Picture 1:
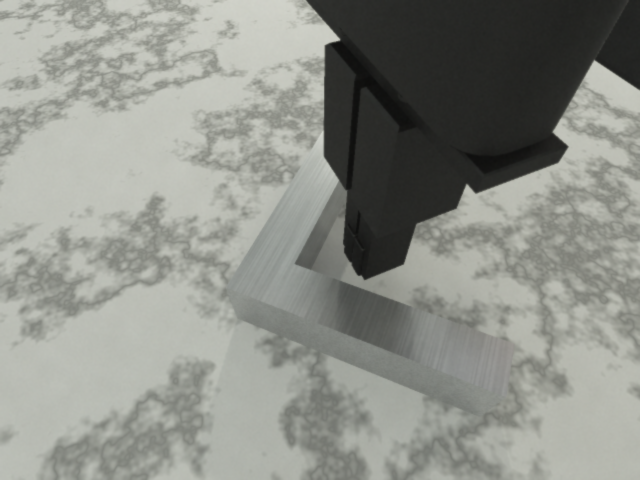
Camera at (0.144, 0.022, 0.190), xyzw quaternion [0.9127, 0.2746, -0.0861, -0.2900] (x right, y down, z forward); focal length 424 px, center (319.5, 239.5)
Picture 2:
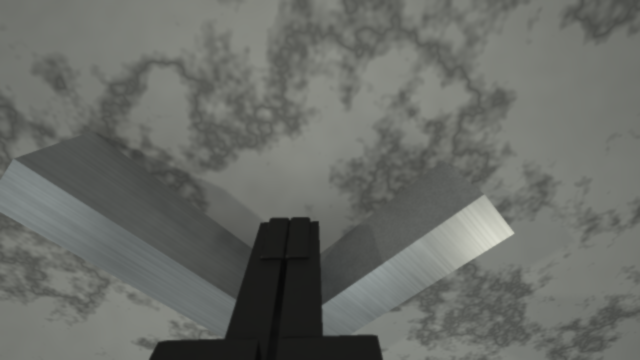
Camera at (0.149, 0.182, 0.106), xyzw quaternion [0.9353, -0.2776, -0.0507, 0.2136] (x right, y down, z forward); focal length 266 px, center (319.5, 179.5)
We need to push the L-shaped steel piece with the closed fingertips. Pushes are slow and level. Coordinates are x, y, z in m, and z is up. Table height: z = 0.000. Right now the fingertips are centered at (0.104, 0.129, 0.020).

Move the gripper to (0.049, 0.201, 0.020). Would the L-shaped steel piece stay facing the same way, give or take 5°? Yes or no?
No
